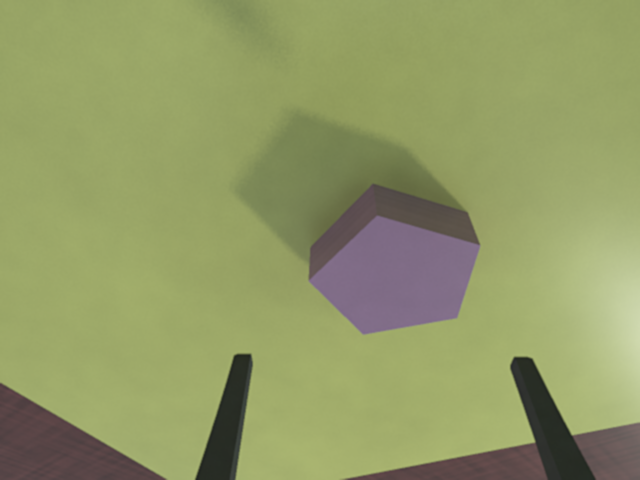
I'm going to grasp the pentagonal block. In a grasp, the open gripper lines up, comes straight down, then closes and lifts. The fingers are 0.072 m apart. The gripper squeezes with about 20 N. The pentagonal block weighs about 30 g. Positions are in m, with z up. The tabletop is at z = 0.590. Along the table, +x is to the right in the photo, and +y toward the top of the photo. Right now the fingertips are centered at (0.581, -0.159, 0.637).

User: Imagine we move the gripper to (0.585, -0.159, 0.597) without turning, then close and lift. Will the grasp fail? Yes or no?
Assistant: No

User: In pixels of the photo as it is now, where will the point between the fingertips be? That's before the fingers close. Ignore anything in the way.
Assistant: (384, 261)

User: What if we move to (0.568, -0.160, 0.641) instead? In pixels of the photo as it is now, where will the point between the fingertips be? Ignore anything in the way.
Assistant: (334, 372)

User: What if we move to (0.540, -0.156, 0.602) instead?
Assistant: (251, 263)

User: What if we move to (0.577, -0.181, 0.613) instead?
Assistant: (359, 339)

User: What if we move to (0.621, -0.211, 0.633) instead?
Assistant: (480, 435)
